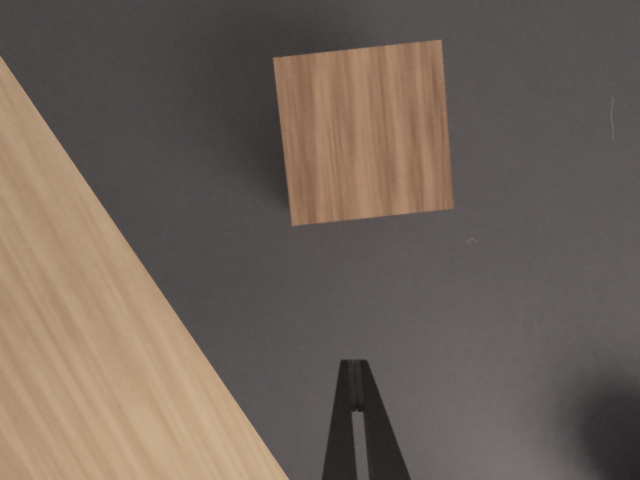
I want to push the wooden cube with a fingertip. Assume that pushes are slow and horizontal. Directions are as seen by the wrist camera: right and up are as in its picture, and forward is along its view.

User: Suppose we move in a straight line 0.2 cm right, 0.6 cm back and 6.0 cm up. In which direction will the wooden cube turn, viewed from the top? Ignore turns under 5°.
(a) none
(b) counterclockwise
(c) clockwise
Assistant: a

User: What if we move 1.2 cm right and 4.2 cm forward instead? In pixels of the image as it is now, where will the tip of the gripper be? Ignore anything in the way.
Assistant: [373, 332]

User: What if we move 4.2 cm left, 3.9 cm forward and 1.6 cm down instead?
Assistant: [245, 372]
